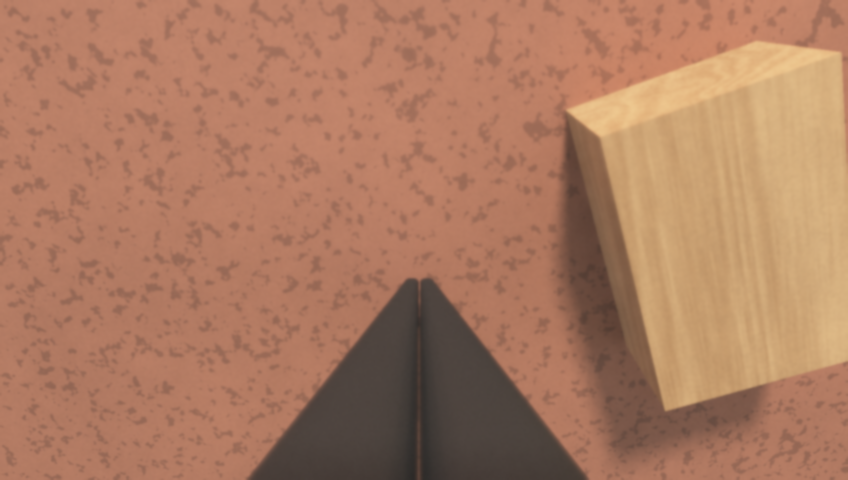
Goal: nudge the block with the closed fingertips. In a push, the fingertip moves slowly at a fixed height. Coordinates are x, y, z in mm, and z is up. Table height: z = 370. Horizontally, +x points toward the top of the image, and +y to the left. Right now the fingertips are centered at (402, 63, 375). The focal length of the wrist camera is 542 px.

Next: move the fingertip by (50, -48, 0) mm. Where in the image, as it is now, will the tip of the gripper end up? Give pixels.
(702, 59)

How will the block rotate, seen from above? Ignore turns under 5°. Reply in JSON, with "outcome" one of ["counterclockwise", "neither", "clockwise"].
{"outcome": "clockwise"}
